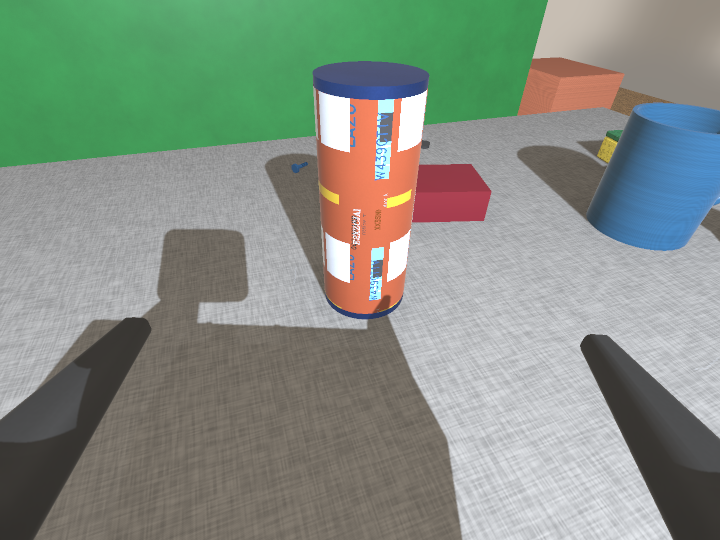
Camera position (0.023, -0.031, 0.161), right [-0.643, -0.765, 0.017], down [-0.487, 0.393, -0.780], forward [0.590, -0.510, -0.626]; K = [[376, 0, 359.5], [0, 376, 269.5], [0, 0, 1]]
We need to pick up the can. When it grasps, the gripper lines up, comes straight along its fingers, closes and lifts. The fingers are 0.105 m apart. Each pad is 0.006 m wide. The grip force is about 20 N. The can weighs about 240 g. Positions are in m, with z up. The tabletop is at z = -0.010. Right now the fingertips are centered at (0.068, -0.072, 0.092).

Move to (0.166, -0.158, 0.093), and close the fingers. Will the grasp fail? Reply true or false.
false

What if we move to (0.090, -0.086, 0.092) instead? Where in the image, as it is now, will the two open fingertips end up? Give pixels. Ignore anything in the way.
(177, 259) and (530, 272)

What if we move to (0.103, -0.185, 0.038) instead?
(381, 259) and (576, 265)
